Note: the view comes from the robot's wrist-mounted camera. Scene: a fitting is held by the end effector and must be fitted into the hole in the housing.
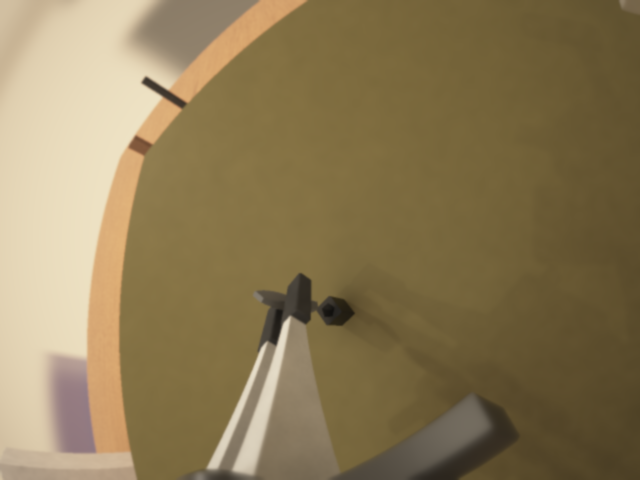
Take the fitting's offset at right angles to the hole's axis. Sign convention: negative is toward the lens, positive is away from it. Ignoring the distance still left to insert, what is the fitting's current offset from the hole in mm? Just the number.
4

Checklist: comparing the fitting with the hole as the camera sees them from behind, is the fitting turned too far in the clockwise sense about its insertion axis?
No

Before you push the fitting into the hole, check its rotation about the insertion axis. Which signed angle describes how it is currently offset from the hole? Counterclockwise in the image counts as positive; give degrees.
+19°

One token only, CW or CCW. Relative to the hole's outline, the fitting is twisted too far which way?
CCW

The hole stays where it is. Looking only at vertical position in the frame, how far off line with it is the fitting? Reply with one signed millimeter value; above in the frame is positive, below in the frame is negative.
+1 mm

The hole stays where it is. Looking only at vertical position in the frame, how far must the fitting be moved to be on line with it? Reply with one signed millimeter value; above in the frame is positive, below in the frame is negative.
-1 mm
